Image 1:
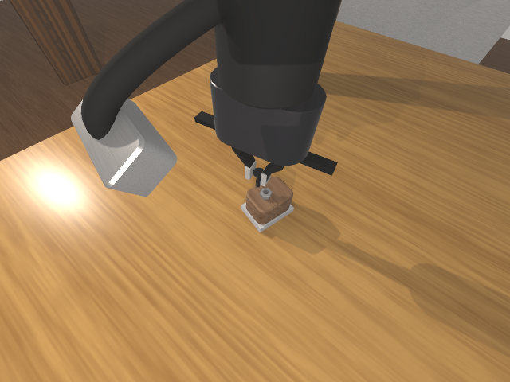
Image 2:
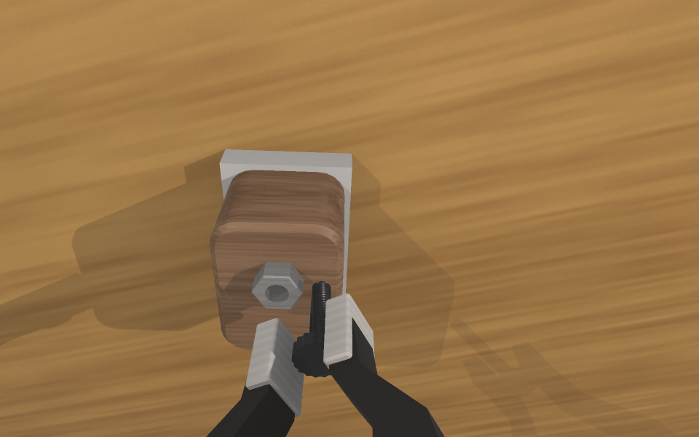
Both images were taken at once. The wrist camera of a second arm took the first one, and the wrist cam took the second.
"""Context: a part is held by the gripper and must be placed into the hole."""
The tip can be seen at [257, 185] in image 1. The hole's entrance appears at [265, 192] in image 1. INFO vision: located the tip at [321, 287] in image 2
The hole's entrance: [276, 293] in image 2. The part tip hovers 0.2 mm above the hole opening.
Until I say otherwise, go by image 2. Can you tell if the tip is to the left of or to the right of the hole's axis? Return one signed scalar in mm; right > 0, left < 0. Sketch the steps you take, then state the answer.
Tip at [321, 287], hole at [276, 293]
Gap along the axis ≈ 0.2 mm
Pushed straight in, it lands at [321, 287]
Its miss has a component of 43.5 px right
Scale that way ≈ 3.9 px/mm
Offset = 43.5 / 3.9 = 11.2 mm
=> 11.2

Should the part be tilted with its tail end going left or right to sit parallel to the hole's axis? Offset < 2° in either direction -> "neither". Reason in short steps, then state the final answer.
Tip at [321, 287]
20 mm back along its center line: [319, 349]
If it were straight, that would be at [317, 348]
The difference has a component of 1.7 px right
At about 4.47 px/mm, that's 1.7 / 4.47 = 0.4 mm
Its tail end leans asin(0.4 / 20) = 1° that way, so its tip points left
=> neither

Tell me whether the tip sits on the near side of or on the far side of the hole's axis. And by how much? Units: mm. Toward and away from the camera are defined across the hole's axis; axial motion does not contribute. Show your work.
Image 2: tip at [321, 287], hole at [276, 293]
Image 1: tip at [257, 185], hole at [265, 192]
Let g be the gap along the axis, d the offset away from image 2's camera, and s the offset to the right in image 2
s ≈ 11.1 mm
In image 2 it looks -3.1 mm out along the axis: 0.69 g + 0.73 d - 0.04 s = -3.1
In image 1 it looks -10.0 mm across the axis (right is positive): 0.78 d - 0.63 s = -10.0
Solving: g = 0.2 mm, d = -3.9 mm
=> Near side, 3.9 mm

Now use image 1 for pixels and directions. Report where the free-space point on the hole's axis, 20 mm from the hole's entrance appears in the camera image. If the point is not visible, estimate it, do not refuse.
[267, 180]

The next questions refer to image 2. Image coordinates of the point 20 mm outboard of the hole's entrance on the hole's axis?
[267, 354]

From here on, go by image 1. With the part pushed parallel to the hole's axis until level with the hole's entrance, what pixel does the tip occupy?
[257, 186]

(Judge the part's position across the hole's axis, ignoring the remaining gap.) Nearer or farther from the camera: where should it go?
nearer
